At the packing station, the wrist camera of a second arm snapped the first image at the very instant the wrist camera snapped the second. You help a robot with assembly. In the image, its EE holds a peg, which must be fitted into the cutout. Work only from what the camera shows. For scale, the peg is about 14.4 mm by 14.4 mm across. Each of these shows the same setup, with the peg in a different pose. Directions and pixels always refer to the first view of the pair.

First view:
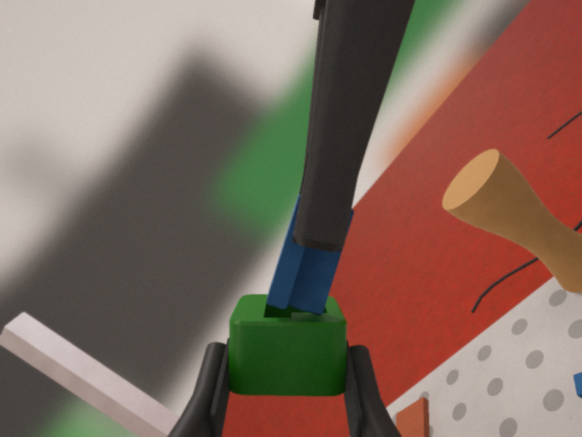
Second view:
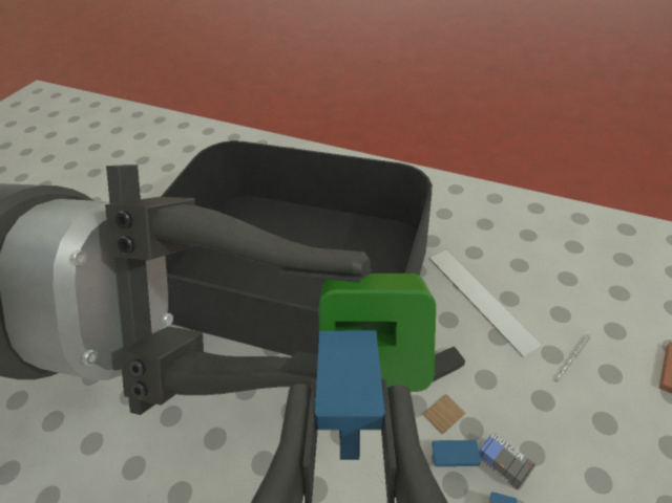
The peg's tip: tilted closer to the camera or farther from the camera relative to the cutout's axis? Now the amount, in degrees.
1° closer
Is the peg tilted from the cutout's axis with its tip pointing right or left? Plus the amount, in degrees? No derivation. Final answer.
16° left
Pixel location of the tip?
(293, 306)
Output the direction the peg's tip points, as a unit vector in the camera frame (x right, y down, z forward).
[-0.30, 0.96, 0.01]
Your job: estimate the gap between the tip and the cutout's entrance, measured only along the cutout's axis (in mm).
2

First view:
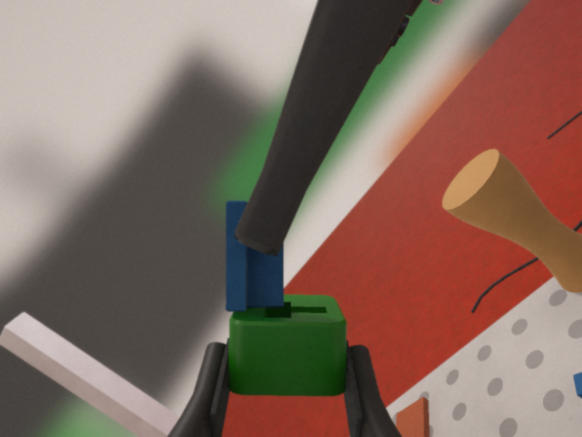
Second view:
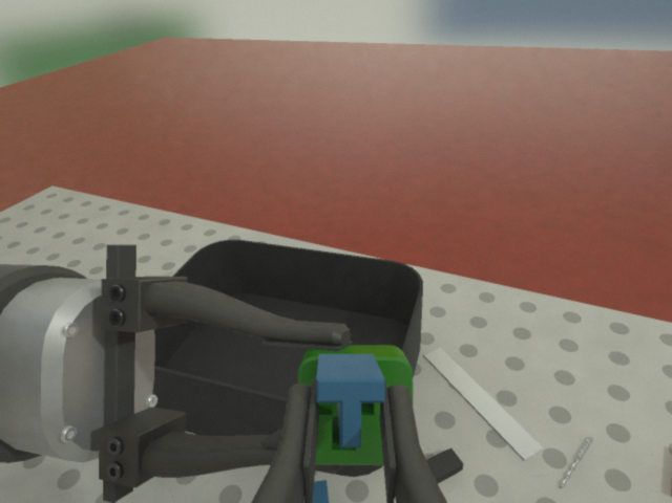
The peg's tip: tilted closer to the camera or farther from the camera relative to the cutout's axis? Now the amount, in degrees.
2° closer
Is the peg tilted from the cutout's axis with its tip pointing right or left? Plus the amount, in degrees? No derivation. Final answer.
1° right
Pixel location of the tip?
(256, 306)
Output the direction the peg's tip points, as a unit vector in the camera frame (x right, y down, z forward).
[0.00, 1.00, -0.02]
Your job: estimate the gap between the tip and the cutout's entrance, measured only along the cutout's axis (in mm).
1

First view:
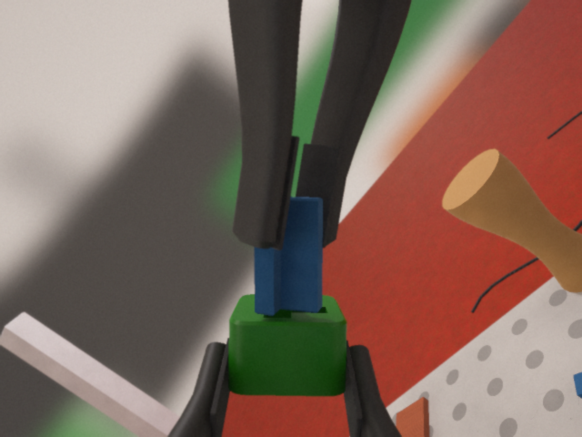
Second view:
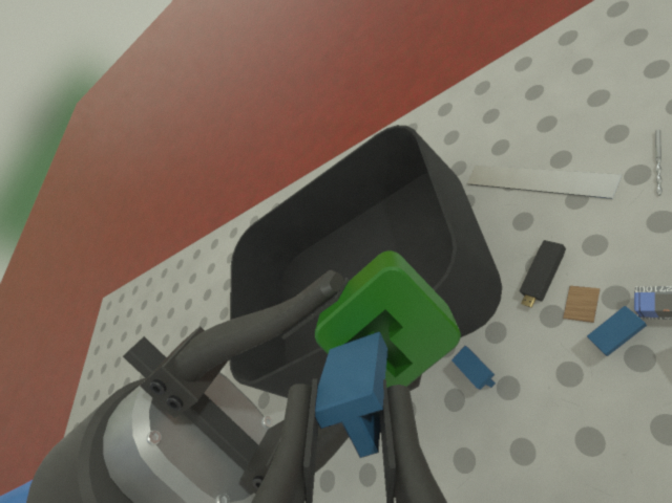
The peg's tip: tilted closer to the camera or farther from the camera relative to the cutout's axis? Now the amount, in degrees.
5° farther
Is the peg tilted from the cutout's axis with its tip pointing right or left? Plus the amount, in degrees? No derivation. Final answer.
1° right
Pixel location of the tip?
(292, 308)
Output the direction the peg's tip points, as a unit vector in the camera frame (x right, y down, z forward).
[0.00, 0.99, 0.11]
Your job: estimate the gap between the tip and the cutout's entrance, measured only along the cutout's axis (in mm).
2

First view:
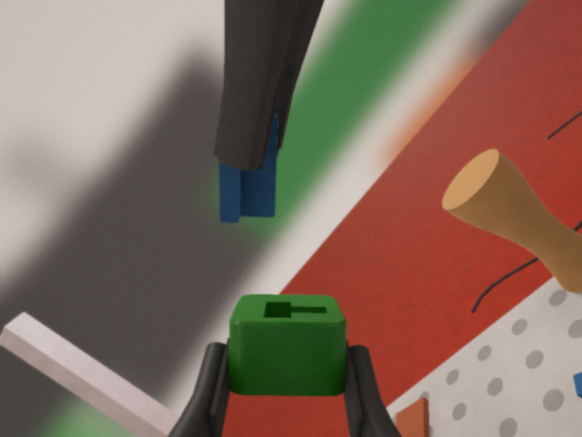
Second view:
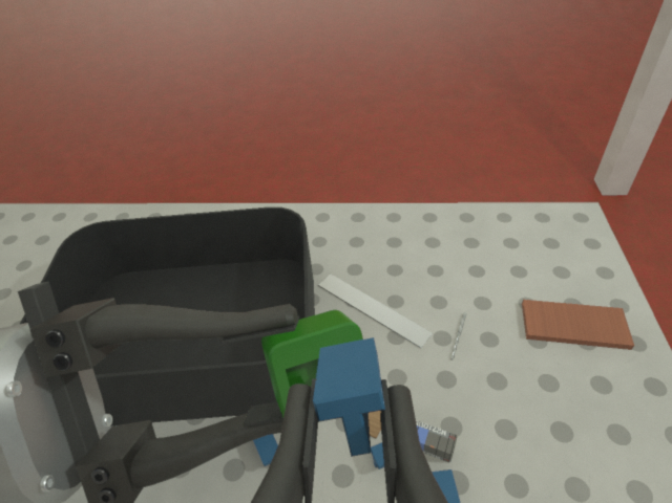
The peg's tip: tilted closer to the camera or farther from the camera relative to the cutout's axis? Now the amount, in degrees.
18° farther
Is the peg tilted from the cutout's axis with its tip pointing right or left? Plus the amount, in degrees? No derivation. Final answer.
1° left
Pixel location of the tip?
(249, 214)
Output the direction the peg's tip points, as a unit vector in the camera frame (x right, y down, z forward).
[-0.04, 0.94, 0.34]
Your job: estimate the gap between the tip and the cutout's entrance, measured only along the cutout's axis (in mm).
25

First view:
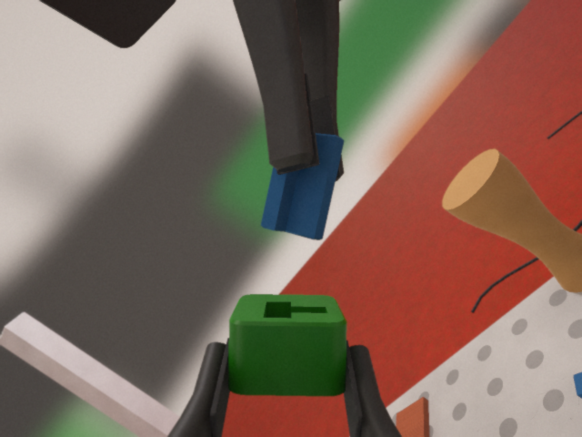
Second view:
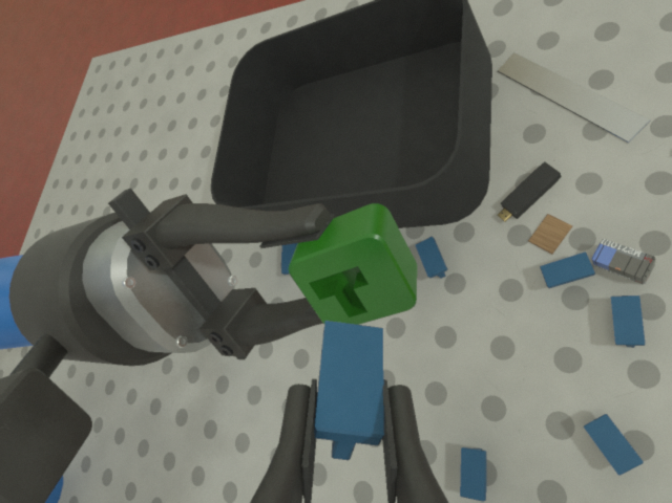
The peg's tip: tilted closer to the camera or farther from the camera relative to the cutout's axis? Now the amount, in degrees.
0°
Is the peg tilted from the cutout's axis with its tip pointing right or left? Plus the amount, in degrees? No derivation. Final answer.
11° left
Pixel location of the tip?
(296, 234)
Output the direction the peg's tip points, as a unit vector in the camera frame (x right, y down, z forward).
[-0.21, 0.98, 0.03]
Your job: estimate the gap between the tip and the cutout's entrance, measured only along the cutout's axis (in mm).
20
